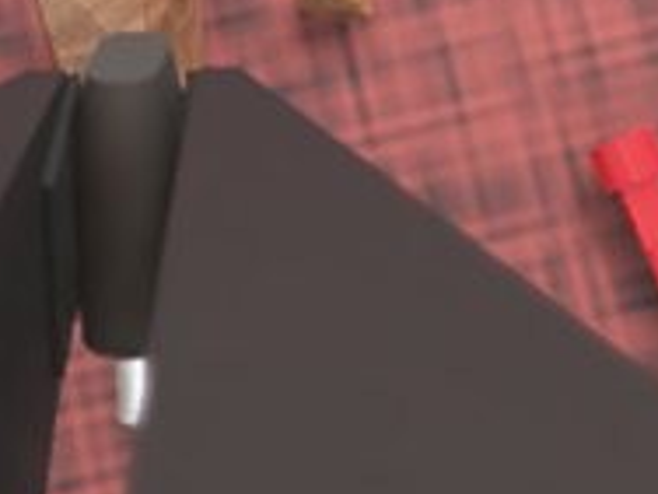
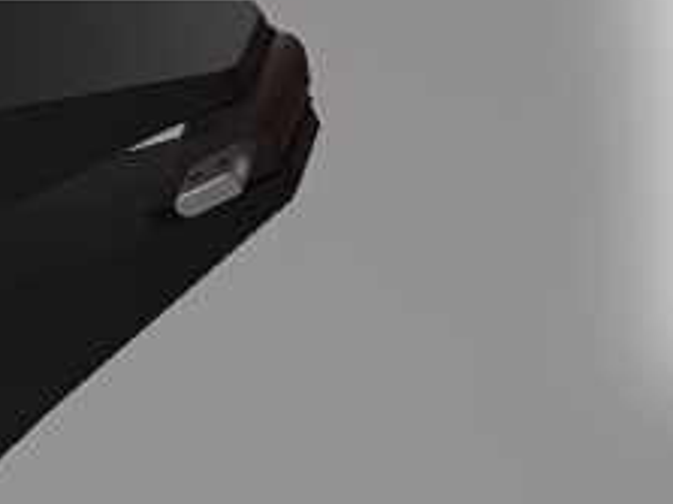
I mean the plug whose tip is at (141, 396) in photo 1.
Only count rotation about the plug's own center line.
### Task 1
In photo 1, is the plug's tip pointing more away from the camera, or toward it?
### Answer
Away
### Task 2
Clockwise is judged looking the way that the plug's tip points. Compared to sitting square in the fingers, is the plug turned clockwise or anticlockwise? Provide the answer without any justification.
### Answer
Clockwise
